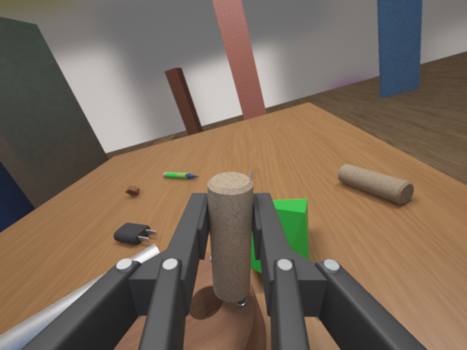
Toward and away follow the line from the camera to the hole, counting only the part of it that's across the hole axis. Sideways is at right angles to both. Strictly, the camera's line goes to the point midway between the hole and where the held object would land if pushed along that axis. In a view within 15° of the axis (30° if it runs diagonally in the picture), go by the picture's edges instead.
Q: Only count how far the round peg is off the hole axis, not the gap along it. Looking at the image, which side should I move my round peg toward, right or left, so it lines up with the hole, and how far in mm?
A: Left, 18 mm
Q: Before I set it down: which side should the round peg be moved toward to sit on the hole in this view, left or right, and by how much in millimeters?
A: Left, 18 millimeters
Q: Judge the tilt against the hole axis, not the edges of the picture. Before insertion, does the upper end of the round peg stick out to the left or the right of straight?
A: right
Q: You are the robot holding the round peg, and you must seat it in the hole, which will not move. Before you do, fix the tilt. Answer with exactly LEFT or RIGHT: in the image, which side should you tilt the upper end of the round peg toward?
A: LEFT
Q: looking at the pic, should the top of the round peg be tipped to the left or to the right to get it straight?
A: left
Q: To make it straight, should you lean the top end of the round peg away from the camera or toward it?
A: away
